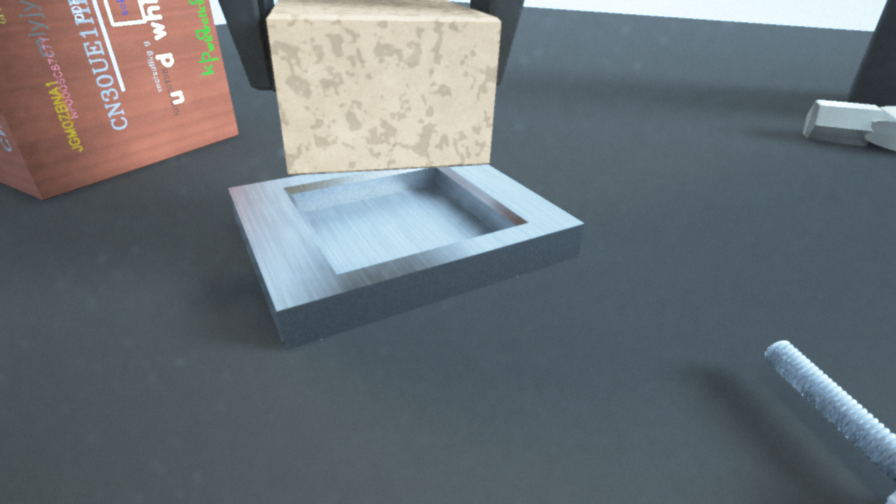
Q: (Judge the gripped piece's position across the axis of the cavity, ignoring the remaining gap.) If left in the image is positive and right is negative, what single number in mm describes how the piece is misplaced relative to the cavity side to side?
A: +4 mm
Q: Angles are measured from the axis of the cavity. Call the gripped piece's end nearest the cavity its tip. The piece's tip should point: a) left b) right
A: b
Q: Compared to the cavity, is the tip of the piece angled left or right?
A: Left.
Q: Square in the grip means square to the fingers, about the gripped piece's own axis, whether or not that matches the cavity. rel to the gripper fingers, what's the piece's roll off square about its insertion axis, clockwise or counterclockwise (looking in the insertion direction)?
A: counterclockwise
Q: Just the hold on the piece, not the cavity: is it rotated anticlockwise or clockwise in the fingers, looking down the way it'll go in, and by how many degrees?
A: Anticlockwise, 4.1°
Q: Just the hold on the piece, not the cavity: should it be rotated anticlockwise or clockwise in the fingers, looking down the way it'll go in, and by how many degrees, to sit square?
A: Clockwise, 4.1°
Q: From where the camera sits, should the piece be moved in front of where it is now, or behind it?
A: behind
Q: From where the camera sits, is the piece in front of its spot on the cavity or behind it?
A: in front
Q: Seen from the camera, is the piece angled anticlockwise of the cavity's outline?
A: No
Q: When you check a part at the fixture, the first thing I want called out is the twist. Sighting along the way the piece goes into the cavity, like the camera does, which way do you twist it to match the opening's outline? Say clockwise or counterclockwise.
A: counterclockwise
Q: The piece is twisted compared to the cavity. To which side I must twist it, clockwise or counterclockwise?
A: Counterclockwise
